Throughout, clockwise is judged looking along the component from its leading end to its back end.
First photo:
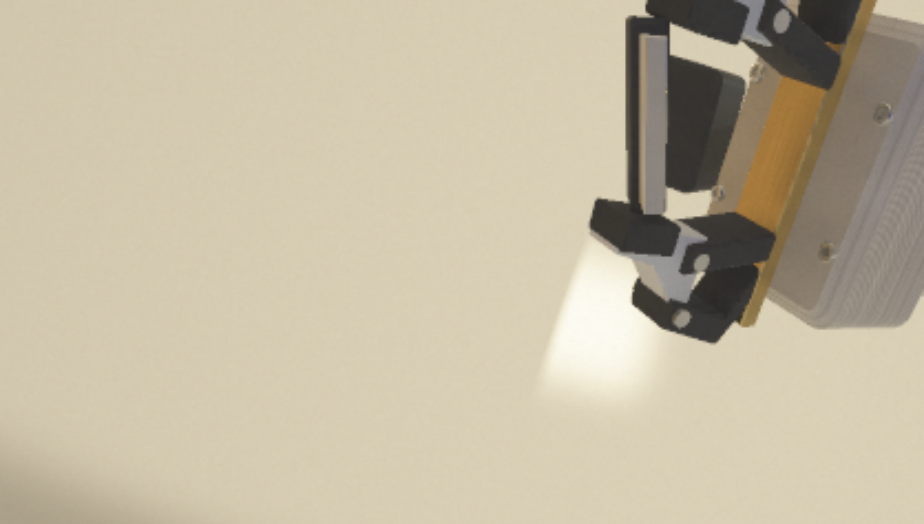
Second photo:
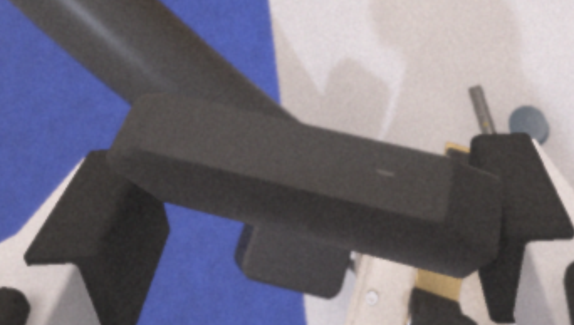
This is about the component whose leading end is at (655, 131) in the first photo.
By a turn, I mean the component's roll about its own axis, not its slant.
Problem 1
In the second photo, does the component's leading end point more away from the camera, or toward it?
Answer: Away
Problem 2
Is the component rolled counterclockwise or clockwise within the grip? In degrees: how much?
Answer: 16° counterclockwise
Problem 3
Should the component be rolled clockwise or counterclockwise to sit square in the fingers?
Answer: Clockwise
